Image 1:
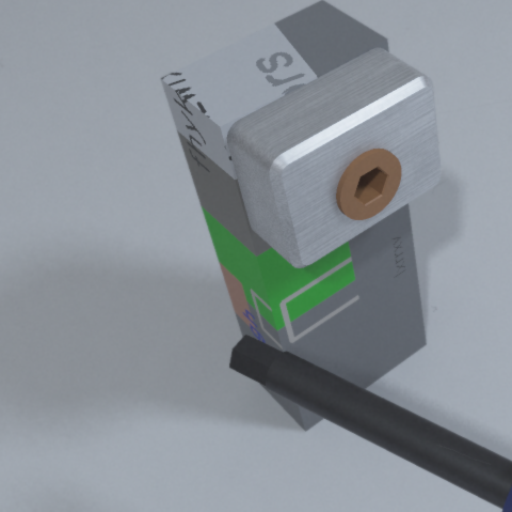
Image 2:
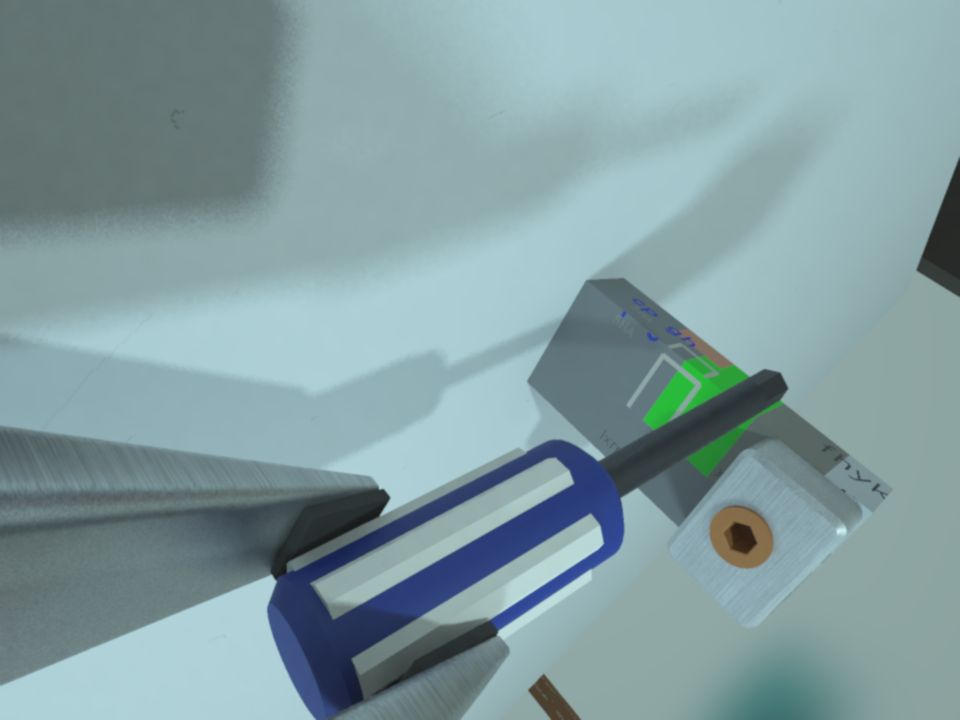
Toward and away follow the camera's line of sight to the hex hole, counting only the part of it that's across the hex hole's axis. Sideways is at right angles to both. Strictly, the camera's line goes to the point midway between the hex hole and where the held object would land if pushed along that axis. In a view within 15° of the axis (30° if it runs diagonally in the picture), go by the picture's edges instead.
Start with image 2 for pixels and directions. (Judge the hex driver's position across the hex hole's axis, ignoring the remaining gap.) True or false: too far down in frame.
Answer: False

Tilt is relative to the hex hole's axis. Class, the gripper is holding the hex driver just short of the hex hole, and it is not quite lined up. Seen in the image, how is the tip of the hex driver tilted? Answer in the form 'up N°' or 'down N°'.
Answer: up 2°

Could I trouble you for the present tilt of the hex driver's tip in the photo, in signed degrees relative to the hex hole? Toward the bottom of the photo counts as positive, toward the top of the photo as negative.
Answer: -2°

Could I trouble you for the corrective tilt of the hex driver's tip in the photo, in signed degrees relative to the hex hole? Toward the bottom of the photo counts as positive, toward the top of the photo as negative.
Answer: +2°

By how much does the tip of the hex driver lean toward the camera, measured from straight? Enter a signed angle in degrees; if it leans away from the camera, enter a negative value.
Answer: 19°

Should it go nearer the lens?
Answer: No

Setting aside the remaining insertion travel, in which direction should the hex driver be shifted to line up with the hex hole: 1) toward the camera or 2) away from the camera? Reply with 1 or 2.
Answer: 2
